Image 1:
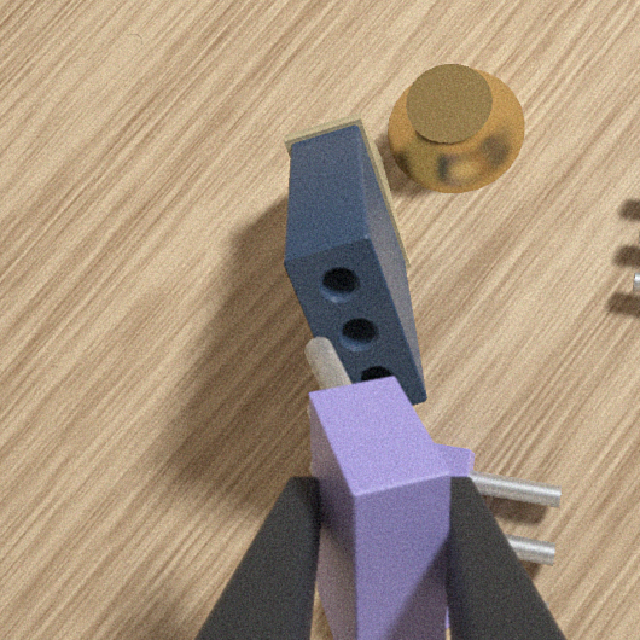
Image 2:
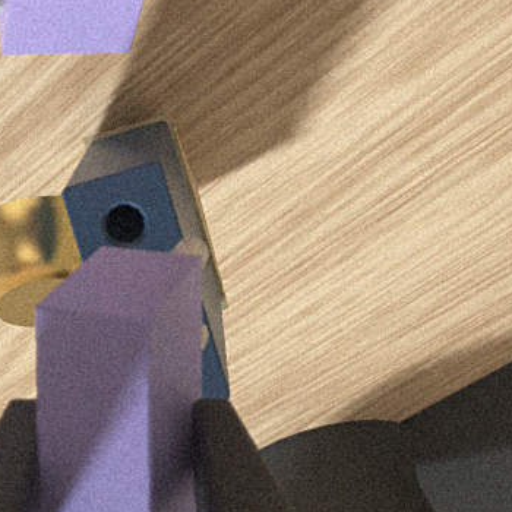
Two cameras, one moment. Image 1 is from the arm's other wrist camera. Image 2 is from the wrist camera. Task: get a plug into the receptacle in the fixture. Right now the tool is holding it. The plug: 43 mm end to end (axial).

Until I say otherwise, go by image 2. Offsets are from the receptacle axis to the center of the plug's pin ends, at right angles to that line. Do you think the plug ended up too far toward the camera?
Yes
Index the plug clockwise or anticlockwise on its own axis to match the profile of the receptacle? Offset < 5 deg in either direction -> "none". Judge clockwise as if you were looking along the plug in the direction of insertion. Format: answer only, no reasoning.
anticlockwise
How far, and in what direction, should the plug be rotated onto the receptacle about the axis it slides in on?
17 degrees counterclockwise
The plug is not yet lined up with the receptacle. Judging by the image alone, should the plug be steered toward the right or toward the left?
Toward the left
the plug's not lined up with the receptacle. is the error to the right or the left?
to the right
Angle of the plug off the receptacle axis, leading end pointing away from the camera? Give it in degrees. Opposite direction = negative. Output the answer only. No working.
-5
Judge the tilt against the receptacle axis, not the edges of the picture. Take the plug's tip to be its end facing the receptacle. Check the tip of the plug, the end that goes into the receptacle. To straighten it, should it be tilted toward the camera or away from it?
Away from it
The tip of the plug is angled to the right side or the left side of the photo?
It is angled to the right side.
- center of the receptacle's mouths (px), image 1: [358, 334]
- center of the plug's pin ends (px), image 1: [320, 408]
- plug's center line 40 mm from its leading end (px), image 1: [395, 579]
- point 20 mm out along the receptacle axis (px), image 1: [363, 402]
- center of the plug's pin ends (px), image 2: [192, 333]
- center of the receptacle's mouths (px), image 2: [145, 295]
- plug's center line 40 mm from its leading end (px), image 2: [101, 466]
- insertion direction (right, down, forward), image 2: [0.06, -0.05, 1.00]
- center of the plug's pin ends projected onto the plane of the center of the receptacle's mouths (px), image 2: [192, 293]
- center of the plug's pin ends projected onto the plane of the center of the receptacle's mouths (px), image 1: [319, 338]
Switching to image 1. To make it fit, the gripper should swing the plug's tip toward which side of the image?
Right
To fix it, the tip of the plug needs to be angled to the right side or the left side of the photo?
It needs to be angled to the right side.
